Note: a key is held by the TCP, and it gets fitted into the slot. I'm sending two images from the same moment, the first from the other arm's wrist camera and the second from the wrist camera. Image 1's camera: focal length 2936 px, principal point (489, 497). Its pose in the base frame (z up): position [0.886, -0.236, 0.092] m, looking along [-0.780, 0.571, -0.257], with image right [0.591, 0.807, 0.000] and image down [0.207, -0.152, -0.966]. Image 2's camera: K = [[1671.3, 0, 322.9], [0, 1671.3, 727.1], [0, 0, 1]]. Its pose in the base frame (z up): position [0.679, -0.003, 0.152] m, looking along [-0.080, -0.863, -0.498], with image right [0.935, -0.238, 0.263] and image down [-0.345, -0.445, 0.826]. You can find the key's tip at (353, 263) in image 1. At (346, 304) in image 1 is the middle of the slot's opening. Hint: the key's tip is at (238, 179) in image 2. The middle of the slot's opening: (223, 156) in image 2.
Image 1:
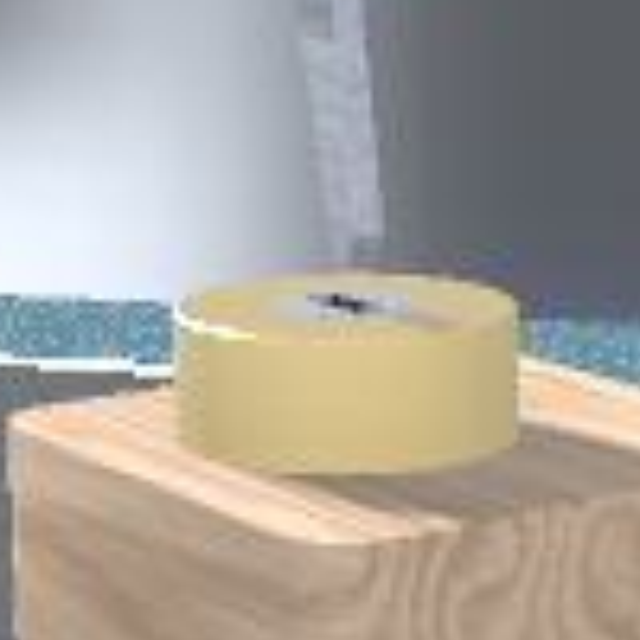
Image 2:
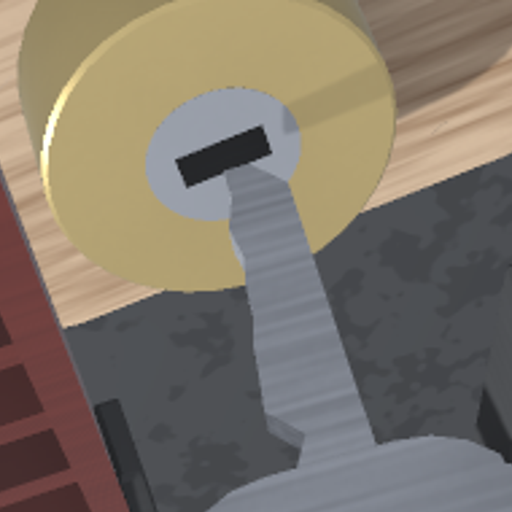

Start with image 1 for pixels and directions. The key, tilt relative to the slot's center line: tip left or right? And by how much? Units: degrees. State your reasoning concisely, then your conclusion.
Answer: Tip at (353, 263)
20 mm back along its center line: (330, 31)
If it were straight, that would be at (350, 29)
The difference has a component of 20.2 px left
At about 11.89 px/mm, that's 20.2 / 11.89 = 1.7 mm
Its back end leans asin(1.7 / 20) = 5° that way, so its tip points right
Answer: Right, 5°
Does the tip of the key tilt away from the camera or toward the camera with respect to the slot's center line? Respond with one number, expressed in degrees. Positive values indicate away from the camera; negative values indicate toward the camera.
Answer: +1
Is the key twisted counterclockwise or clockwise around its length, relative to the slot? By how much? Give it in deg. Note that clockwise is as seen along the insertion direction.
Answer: Clockwise, 7°
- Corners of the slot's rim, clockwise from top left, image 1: (306, 299), (337, 295), (386, 309), (355, 313)
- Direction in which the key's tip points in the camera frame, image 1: [0.08, 0.96, 0.28]
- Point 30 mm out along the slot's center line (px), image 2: (319, 425)
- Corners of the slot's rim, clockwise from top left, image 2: (174, 159), (262, 124), (272, 153), (186, 188)
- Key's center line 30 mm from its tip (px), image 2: (333, 478)
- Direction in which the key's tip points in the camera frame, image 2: [-0.25, -0.87, 0.42]
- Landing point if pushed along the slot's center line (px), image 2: (228, 150)
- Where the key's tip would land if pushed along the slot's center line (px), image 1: (353, 304)
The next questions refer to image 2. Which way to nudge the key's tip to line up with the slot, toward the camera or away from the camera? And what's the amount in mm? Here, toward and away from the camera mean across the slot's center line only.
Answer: Away, 0.4 mm
